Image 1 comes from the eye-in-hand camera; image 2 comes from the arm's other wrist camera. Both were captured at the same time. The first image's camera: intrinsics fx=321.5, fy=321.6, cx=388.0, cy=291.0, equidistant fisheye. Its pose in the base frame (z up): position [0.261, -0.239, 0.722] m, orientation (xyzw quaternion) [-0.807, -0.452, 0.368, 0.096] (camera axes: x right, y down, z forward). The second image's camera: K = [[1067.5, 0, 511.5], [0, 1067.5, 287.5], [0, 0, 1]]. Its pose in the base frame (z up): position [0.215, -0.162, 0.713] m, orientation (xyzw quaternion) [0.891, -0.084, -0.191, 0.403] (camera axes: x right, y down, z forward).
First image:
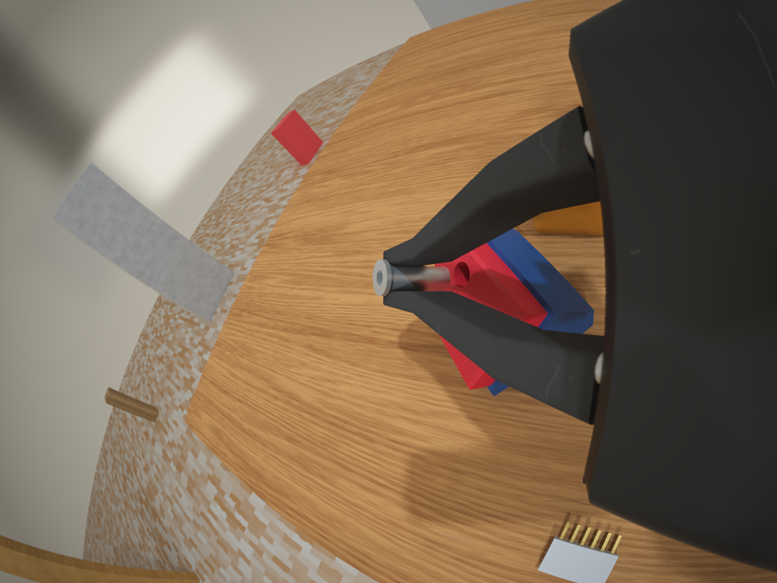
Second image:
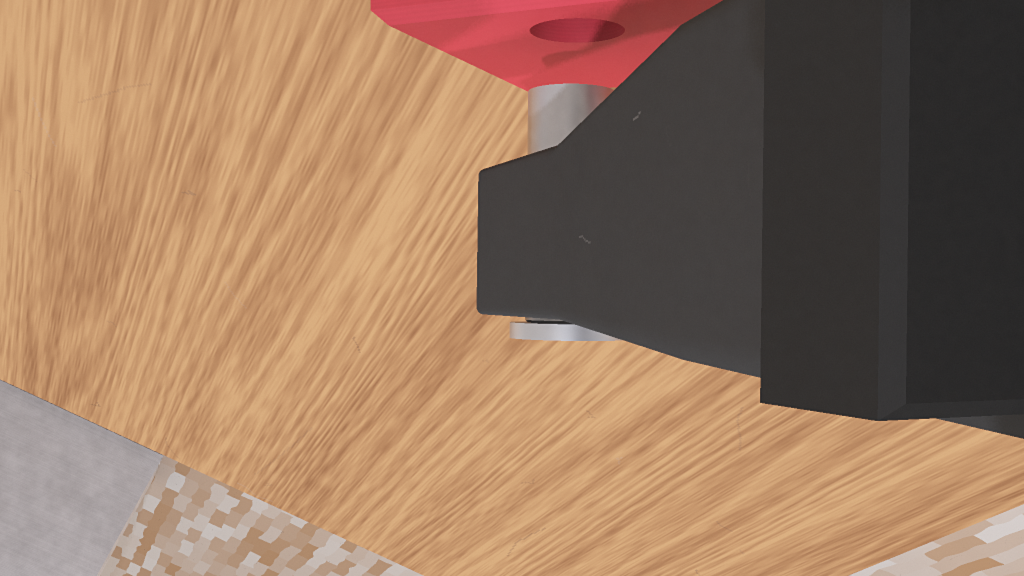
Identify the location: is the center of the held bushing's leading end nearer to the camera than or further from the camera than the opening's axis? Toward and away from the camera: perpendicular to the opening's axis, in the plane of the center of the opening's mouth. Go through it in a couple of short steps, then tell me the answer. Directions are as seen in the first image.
The first image: tip at [443, 278], opening at [461, 274]
The second image: tip at [571, 92], opening at [577, 30]
Let g be the gap along the axis, d the offset away from the first image's camera, and s the offset downward in the first image
s ≈ 2.3 mm
In the first image it looks 8.2 mm out along the axis: 0.79 g + 0.62 d - 0.01 s = 8.2
In the second image it looks 7.7 mm out along the axis: 0.97 g + 0.21 d + 0.13 s = 7.7
Solving: g = 6.6 mm, d = 4.9 mm
Final answer: Further
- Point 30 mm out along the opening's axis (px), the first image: [403, 272]
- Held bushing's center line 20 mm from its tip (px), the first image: [404, 278]
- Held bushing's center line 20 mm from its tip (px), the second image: [569, 247]
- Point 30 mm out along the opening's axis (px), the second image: [574, 273]
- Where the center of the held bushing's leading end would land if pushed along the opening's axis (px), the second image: [572, 41]
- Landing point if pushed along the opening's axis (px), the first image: [454, 279]

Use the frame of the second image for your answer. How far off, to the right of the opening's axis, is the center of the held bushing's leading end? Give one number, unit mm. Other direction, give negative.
-0.6

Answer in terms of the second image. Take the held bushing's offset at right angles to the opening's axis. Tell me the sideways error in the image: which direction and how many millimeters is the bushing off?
Left, 0.6 mm
